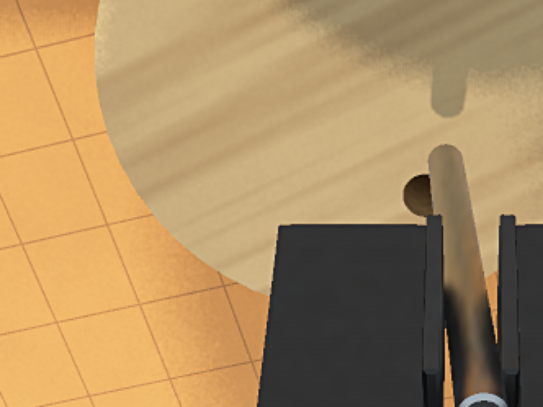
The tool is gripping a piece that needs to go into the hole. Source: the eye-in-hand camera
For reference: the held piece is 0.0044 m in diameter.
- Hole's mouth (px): (425, 195)
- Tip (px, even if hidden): (445, 159)
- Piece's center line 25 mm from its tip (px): (457, 240)

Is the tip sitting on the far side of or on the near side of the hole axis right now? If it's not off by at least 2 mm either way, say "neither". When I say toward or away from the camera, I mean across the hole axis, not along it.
Near side

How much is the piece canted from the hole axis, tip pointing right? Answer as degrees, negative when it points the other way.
-4

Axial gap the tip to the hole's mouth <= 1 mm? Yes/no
No
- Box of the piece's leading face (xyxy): [431, 146, 459, 173]
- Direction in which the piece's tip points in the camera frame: [-0.07, -0.47, 0.88]
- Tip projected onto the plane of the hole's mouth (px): (446, 142)
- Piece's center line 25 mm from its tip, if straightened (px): (441, 240)
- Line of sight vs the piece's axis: 20°
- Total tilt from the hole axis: 4°
